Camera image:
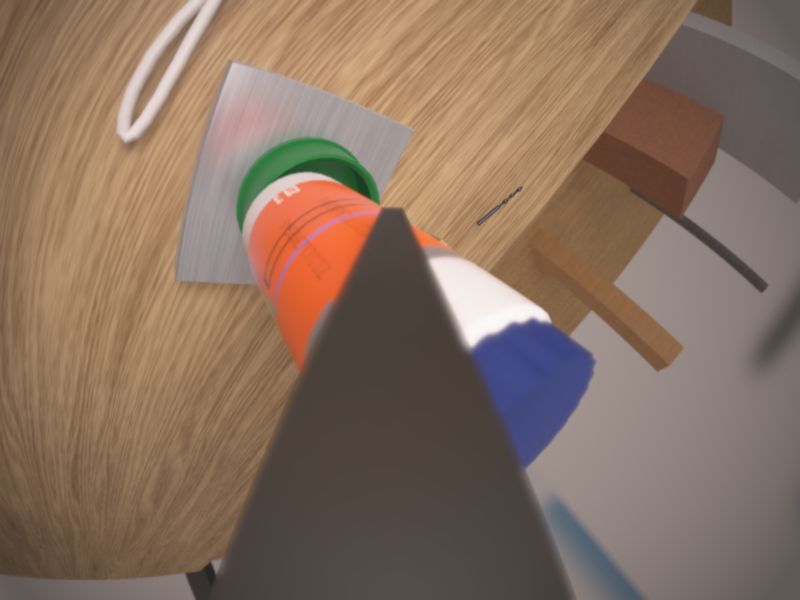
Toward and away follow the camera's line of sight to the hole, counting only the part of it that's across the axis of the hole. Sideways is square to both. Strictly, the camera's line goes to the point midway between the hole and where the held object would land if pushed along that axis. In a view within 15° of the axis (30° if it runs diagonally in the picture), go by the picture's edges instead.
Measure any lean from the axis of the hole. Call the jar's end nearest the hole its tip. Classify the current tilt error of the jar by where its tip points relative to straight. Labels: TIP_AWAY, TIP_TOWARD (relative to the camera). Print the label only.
TIP_AWAY
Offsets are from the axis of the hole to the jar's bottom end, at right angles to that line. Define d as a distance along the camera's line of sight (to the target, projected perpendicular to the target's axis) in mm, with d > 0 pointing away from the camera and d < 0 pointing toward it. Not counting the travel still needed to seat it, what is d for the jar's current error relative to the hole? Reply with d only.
-4.4
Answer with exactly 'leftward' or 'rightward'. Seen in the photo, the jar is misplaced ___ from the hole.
leftward
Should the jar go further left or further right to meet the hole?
right
